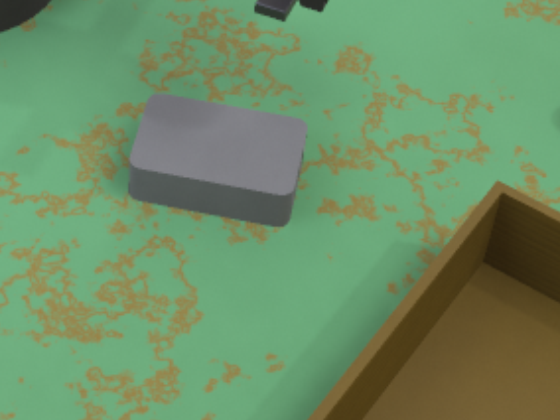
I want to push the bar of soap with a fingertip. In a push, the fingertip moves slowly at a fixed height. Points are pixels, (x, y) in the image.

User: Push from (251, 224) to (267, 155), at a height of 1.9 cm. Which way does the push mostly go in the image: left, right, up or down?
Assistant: up

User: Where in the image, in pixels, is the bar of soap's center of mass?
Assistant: (217, 159)

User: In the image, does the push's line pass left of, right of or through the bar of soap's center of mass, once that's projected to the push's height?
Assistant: Right of it

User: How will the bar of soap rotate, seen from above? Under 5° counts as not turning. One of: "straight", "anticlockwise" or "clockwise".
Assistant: anticlockwise
